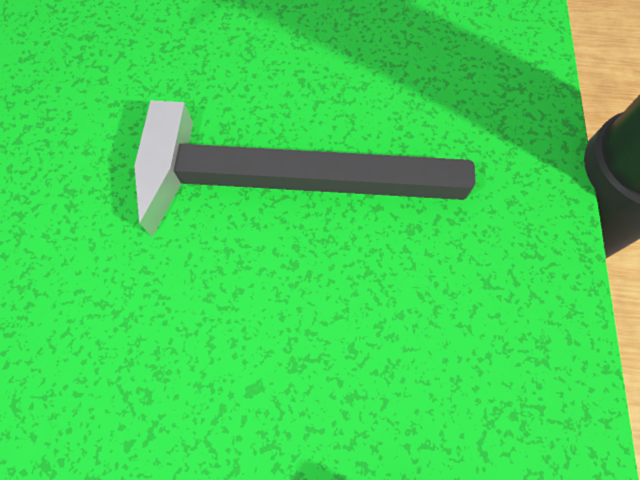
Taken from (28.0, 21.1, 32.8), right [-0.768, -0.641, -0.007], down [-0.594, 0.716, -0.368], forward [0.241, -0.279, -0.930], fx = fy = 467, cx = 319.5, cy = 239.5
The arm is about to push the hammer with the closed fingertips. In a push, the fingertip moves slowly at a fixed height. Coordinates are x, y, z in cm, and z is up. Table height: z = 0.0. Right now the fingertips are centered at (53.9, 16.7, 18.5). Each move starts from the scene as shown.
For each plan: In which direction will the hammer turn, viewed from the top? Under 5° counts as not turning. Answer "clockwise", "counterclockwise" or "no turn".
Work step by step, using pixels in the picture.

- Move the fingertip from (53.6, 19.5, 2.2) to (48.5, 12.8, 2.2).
Center of mass: (182, 158)
Path: (74, 172) to (186, 151)
The line of the push goes through the center of mass.
That leaves almost no lever to turn it.
Answer: no turn

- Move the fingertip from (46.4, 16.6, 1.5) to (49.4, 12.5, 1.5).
Center of mass: (182, 158)
Path: (171, 205) to (183, 147)
Looking along the push, its line passes 0.1 cm left of the center of mass.
That leaves almost no lever to turn it.
Answer: no turn
